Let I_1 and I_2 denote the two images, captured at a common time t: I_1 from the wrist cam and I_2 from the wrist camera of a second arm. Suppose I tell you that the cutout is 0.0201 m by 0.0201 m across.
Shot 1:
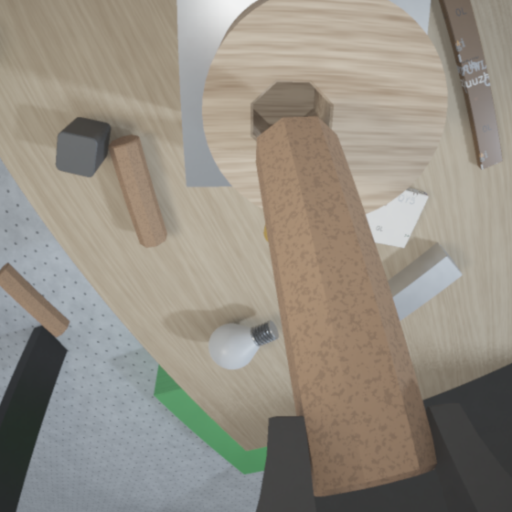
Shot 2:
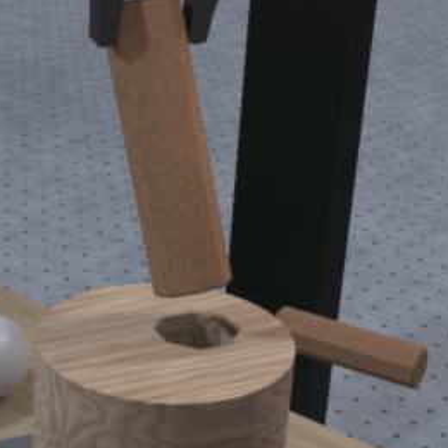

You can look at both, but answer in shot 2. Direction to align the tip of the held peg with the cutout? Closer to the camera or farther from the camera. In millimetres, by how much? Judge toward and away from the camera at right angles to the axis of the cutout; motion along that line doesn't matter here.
2.9 mm closer

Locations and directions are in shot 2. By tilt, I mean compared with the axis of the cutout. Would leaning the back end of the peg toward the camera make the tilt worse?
No

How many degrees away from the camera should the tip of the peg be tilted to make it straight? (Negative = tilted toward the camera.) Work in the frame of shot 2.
16°

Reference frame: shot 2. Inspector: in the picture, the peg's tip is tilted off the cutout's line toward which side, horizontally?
Right

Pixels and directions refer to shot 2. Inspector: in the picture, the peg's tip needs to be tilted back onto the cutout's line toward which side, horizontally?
Left
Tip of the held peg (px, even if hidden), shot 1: (295, 146)
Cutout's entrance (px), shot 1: (291, 120)
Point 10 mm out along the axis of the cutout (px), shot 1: (296, 133)
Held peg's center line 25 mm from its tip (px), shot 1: (316, 229)
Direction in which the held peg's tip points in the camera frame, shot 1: [-0.14, -0.78, 0.61]
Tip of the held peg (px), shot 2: (193, 289)
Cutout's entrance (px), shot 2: (197, 328)
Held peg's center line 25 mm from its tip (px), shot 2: (175, 194)
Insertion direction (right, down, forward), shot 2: [-0.07, 0.90, 0.42]
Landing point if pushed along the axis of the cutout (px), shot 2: (191, 323)
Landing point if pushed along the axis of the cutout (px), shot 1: (291, 132)
